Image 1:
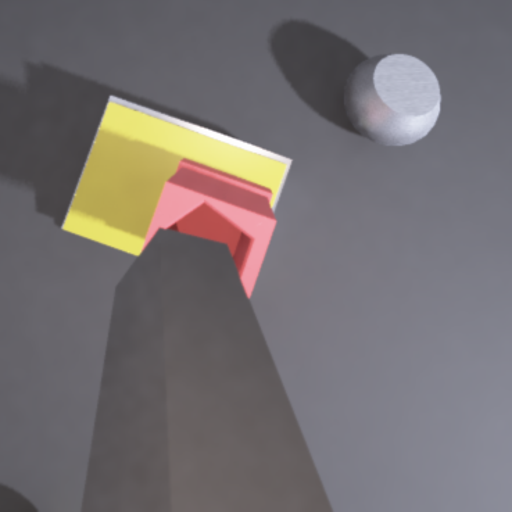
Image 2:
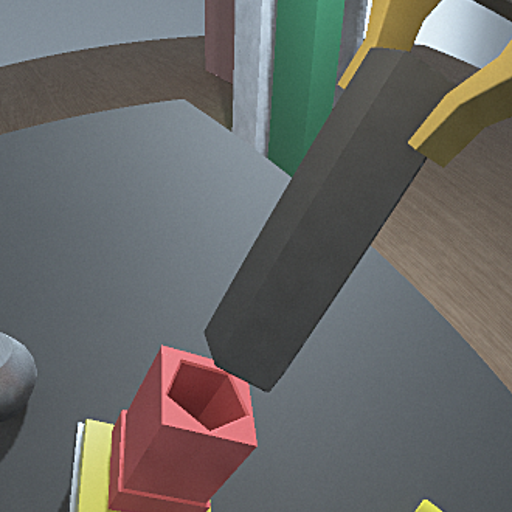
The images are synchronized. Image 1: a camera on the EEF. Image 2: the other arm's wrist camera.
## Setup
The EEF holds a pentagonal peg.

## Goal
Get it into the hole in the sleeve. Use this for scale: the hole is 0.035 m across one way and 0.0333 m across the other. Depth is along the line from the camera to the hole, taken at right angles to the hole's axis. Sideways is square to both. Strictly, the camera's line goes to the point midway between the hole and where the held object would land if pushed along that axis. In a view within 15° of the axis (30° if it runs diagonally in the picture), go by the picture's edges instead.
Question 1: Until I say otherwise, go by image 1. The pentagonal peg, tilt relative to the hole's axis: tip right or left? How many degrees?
left, 12 degrees
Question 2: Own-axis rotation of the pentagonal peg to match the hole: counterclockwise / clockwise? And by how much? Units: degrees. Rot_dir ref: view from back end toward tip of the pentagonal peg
clockwise, 20 degrees
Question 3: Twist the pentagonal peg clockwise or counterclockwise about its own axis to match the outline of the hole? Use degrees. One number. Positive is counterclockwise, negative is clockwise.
-20
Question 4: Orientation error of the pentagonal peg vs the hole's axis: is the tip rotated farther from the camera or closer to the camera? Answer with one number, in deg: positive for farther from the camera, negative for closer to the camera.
-4
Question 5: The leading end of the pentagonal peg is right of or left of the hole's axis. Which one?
left
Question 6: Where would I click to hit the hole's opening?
(202, 254)
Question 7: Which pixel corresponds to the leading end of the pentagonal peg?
(178, 279)
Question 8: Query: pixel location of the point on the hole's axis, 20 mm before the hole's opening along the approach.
(197, 273)
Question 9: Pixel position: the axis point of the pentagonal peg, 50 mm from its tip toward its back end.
(192, 400)
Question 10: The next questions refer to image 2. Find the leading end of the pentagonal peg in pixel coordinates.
(242, 362)
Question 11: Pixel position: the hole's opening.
(208, 393)
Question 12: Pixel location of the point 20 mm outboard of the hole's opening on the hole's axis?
(230, 361)
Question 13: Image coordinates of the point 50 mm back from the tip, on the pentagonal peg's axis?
(314, 247)
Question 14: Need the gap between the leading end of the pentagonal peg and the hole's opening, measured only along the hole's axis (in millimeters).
25.7 mm
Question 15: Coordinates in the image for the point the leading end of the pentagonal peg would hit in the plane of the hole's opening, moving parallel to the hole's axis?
(212, 404)
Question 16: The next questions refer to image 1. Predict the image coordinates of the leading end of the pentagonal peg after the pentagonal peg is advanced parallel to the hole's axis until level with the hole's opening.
(187, 254)
